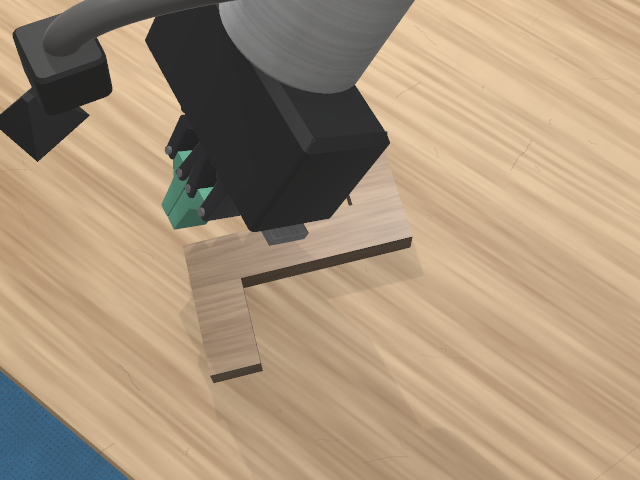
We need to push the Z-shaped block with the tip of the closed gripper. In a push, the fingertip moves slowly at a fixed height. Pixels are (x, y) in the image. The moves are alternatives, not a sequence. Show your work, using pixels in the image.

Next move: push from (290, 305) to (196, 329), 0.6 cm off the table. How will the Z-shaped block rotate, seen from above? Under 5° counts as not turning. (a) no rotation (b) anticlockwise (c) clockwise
Center of mass: (298, 246)
Looking along the push, its line passes 3.3 cm left of the center of mass.
Pushing on the left turns it clockwise.
Answer: c

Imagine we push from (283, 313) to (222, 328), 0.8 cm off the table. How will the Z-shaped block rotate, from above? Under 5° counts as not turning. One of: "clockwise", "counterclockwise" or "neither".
Center of mass: (298, 246)
Looking along the push, its line passes 3.7 cm left of the center of mass.
Pushing on the left turns it clockwise.
Answer: clockwise
